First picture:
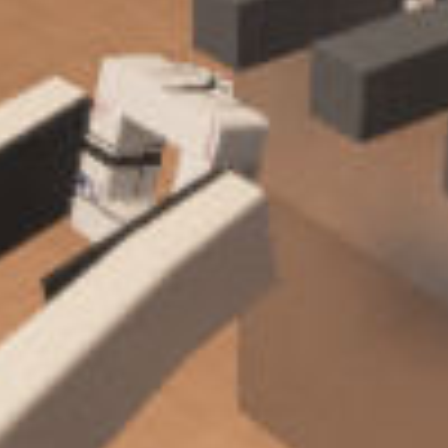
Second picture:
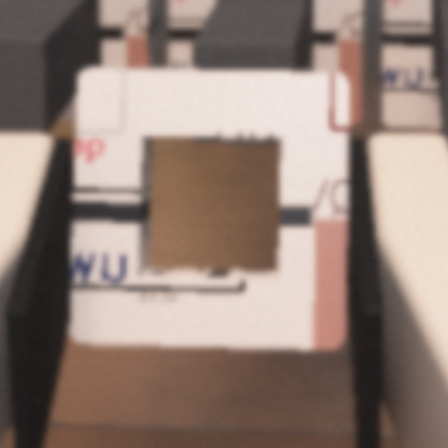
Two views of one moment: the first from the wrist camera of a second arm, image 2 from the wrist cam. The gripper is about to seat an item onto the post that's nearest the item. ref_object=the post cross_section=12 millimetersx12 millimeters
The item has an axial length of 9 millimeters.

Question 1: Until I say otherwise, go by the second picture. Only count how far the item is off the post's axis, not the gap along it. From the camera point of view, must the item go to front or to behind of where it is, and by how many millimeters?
To front, 4.3 mm

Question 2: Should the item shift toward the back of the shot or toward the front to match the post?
Toward the front

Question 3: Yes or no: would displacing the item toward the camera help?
Yes

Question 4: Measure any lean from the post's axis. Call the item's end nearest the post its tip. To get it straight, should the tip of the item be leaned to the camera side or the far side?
Lean it 15° to the camera side.
